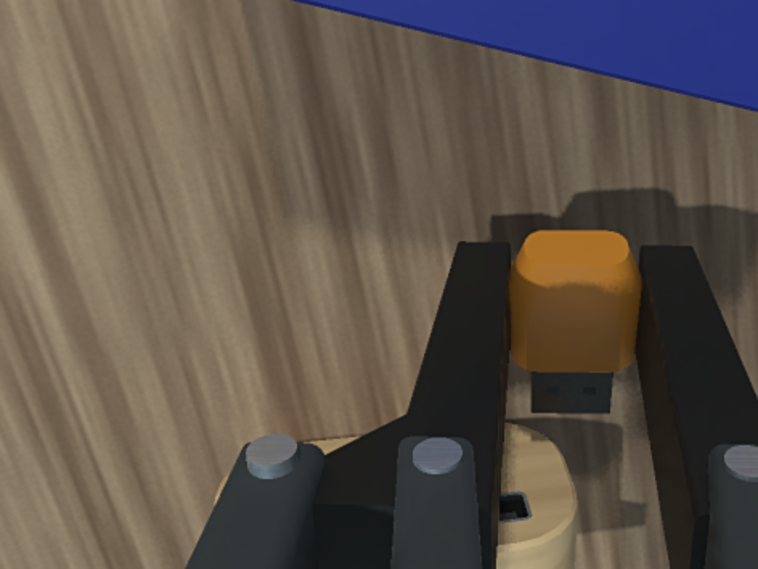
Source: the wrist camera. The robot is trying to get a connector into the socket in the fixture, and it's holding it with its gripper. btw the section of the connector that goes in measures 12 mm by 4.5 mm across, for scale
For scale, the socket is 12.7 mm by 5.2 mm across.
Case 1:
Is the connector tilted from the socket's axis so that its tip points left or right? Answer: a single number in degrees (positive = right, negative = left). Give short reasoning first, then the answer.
Tip at (570, 402)
30 mm back along its center line: (575, 261)
If it were straight, that would be at (576, 224)
The difference has a component of 2.8 px left
At about 7.31 px/mm, that's 2.8 / 7.31 = 0.4 mm
Its rear end leans asin(0.4 / 30) = 1° that way, so its tip points right
Answer: 1

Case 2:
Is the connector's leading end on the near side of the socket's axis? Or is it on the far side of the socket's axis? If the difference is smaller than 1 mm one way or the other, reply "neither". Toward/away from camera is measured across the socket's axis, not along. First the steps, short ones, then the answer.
Tip at (570, 402), socket at (482, 510)
Gap along the axis ≈ 10.1 mm
Pushed straight in, it lands at (568, 456)
Its miss has a component of 55.9 px to the far side
Scale that way ≈ 4.39 px/mm
Offset = 55.9 / 4.39 = 12.7 mm
Answer: Far side

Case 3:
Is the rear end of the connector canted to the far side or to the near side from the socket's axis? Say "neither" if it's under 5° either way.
Near side

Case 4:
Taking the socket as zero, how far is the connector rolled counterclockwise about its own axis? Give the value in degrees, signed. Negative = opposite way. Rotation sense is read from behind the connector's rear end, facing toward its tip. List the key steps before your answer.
Across its tip, its midline runs from (530, 402) to (609, 403)
Matched to the socket, that would run from (531, 408) to (608, 396)
So it's rolled about 12° clockwise
Answer: -12

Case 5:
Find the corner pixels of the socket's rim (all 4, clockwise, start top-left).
(437, 503), (522, 493), (529, 517), (441, 528)

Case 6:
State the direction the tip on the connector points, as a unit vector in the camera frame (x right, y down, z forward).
[0.01, 0.76, 0.64]
